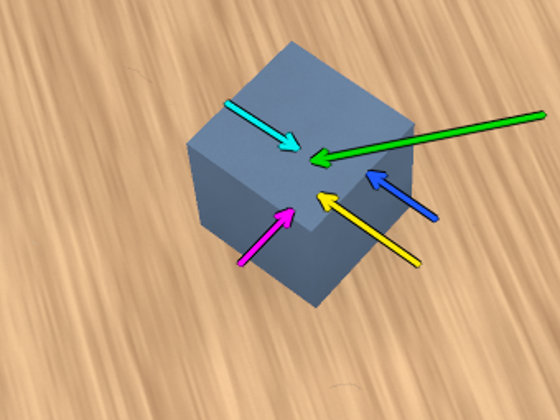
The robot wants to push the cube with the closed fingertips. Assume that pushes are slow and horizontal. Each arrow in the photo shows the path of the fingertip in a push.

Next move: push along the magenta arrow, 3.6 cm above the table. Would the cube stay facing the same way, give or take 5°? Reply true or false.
false
